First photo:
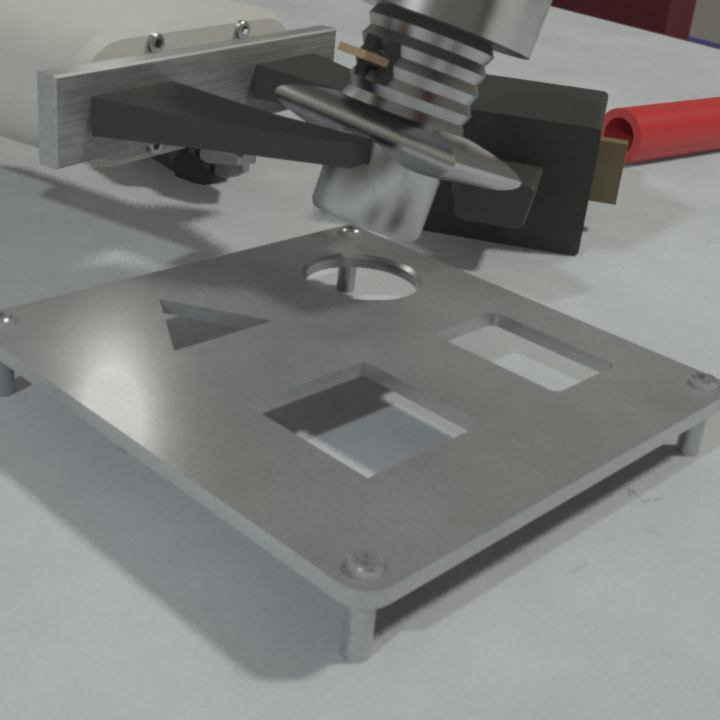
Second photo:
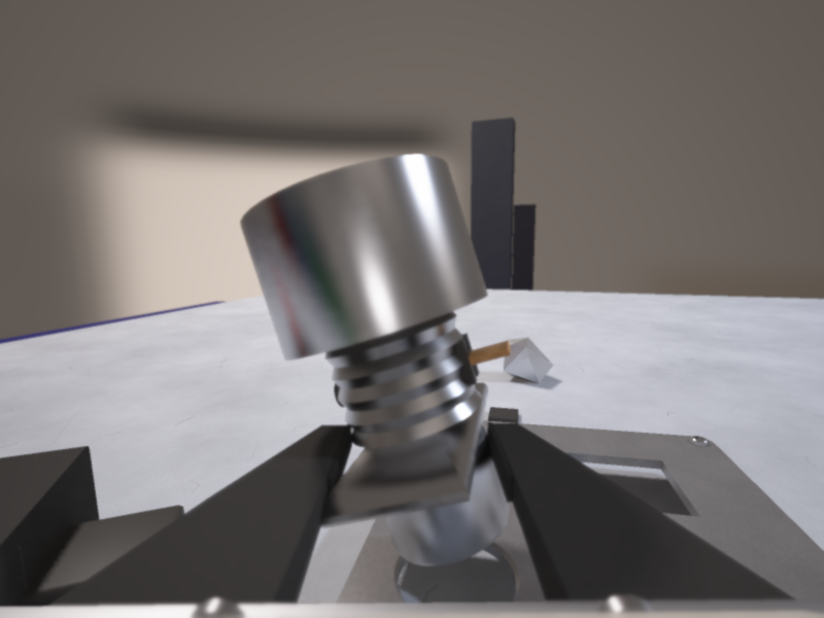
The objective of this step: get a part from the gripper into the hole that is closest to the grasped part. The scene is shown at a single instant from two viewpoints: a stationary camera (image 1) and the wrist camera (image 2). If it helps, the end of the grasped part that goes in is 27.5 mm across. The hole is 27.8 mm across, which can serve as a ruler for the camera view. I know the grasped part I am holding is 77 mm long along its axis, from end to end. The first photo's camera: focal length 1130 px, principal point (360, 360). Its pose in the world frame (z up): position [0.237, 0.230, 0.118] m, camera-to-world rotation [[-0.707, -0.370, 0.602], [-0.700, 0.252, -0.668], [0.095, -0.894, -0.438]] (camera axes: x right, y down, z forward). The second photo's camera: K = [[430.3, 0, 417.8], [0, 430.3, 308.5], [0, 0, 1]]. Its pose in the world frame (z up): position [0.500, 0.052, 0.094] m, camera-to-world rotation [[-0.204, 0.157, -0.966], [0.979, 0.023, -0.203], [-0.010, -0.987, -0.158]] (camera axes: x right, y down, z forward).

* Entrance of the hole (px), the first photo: (362, 275)
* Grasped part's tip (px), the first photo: (364, 221)
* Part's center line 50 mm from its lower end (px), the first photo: (438, 16)
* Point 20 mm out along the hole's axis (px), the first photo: (370, 197)
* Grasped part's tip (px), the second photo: (452, 525)
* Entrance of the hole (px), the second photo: (456, 571)
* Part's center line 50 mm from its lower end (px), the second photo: (385, 316)
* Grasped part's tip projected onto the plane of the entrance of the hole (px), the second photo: (451, 577)
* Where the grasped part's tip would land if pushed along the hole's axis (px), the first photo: (358, 272)
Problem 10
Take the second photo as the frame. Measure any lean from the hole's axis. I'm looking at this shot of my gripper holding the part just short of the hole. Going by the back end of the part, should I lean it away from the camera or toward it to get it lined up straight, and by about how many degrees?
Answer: Toward the camera, 5.0°
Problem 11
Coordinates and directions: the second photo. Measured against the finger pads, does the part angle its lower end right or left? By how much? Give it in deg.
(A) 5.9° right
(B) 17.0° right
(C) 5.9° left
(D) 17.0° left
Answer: B
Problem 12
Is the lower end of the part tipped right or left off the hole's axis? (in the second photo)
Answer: Right
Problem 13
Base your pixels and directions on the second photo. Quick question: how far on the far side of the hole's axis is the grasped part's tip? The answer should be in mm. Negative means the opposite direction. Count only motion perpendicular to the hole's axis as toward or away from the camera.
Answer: -1.8
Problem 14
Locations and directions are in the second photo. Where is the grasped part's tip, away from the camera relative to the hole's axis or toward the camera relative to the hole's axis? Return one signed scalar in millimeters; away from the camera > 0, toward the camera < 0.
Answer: -1.8
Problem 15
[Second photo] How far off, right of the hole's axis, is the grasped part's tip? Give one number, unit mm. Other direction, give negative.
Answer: -1.0
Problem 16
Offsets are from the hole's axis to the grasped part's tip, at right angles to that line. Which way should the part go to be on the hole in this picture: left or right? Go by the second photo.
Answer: right
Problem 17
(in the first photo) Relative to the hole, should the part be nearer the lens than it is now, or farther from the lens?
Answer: Nearer
